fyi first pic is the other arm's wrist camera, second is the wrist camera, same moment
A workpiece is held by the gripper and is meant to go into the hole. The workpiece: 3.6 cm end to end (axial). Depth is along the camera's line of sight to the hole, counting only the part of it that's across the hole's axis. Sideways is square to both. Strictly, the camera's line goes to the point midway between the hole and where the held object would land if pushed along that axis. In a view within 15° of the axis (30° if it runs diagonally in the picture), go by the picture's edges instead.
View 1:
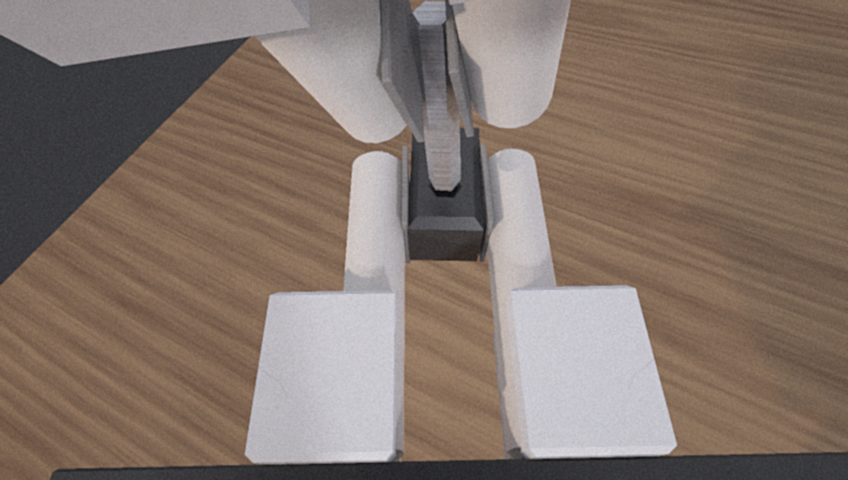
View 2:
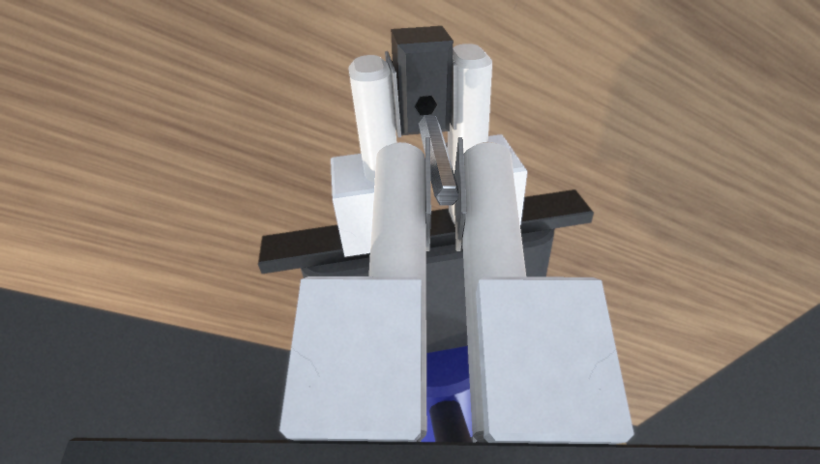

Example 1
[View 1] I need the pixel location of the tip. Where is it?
(444, 179)
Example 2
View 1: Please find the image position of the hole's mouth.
(445, 184)
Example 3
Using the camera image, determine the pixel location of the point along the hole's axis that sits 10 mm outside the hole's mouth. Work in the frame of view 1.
(447, 153)
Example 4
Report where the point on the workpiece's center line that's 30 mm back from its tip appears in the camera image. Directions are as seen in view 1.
(435, 49)
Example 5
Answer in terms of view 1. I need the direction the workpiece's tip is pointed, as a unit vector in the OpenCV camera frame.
[0.08, 0.49, 0.87]
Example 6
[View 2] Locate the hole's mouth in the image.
(426, 106)
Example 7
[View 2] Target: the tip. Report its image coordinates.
(428, 123)
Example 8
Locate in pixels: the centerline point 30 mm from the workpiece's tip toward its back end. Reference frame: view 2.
(444, 182)
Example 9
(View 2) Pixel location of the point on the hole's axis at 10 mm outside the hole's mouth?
(433, 121)
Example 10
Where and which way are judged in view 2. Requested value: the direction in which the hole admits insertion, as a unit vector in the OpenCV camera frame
[-0.16, -0.63, 0.76]
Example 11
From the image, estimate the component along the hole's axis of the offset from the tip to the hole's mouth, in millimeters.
5 mm
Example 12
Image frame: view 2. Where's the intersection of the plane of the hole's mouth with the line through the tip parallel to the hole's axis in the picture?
(425, 115)
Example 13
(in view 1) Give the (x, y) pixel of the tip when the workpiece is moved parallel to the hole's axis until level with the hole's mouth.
(444, 195)
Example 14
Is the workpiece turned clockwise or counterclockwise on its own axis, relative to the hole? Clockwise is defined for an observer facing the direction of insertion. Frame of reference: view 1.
Clockwise
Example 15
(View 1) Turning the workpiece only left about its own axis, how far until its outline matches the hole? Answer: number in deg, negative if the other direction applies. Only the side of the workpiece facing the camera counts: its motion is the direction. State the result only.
-6
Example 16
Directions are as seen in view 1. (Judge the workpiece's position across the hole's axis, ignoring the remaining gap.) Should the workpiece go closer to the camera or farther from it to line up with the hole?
Farther
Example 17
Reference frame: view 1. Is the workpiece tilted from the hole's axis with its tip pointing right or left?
Right
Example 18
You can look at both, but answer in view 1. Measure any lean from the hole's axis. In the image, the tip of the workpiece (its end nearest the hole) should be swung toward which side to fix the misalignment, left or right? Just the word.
left
